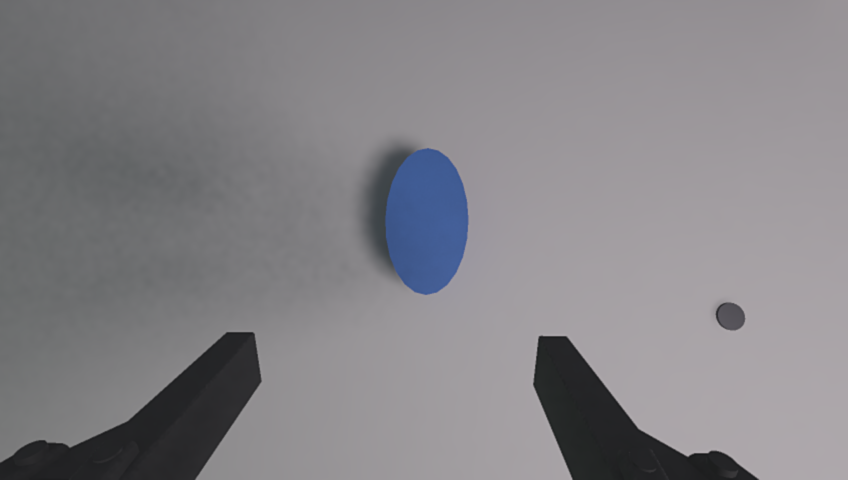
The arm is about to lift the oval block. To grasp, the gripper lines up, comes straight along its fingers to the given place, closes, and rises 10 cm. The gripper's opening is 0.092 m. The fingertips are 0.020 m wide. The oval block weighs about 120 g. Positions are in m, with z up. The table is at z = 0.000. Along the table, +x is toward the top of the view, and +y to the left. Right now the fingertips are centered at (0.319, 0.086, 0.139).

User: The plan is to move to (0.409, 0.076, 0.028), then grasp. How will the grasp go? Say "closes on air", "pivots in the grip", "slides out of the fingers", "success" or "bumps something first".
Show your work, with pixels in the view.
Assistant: Open fingertips: (358, 190) and (493, 191)
Their height above the table: 0.028 m
Way in: clear.
The fingers overlap it by 0.010 m from their tips.
Width at the pads: 0.052 m
Once gripped, the pads press on it about 5° from head-on.
Weight: about 120 g
Center of mass: (426, 223)
The pads can hold that.
Answer: success

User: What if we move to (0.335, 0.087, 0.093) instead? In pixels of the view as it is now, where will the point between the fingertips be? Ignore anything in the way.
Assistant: (401, 304)

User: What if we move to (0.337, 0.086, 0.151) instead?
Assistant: (393, 305)
